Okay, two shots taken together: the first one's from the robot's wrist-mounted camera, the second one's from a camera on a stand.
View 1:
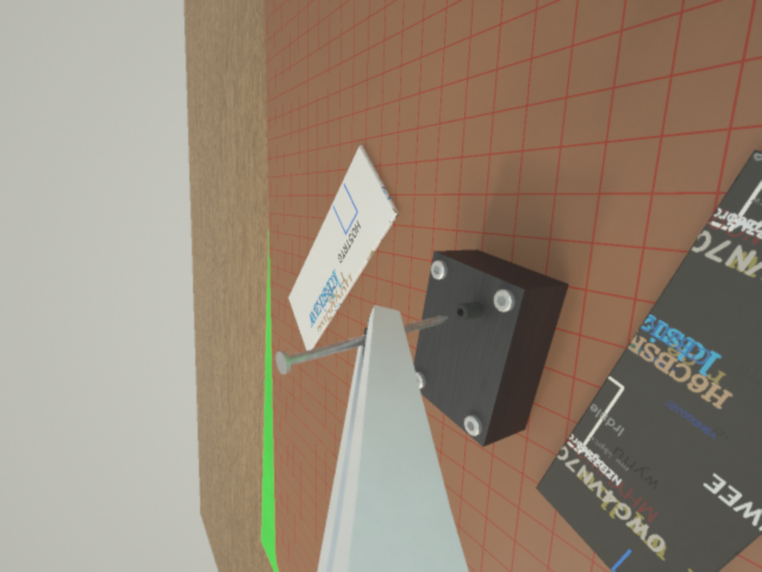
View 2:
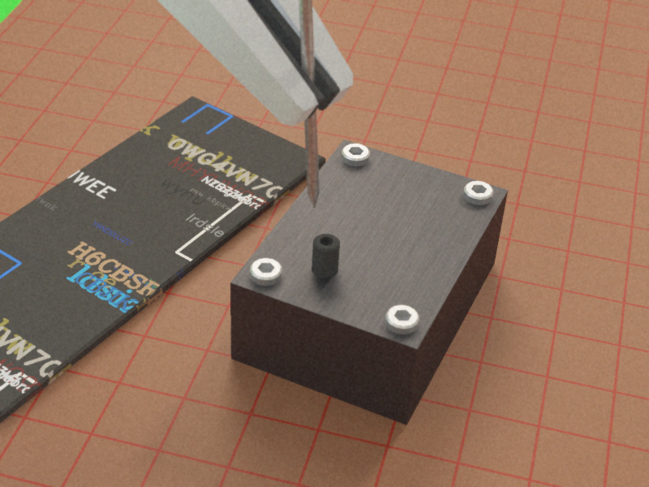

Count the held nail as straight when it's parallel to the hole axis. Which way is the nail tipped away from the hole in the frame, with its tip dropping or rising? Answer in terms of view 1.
rising
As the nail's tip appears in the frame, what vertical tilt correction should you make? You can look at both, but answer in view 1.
Tip tilted down
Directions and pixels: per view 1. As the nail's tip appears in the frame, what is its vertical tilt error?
Tip tilted up
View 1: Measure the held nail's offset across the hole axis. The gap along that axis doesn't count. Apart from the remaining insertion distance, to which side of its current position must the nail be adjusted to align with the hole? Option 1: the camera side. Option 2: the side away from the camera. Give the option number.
2
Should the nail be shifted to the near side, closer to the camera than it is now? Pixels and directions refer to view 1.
No
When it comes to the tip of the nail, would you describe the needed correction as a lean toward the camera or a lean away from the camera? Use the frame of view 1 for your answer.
Toward
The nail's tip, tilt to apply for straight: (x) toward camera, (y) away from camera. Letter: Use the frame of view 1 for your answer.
x
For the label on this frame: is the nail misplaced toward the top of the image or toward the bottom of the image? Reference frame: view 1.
Bottom
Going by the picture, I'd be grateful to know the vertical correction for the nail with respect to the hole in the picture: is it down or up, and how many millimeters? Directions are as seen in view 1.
Up, 1 mm
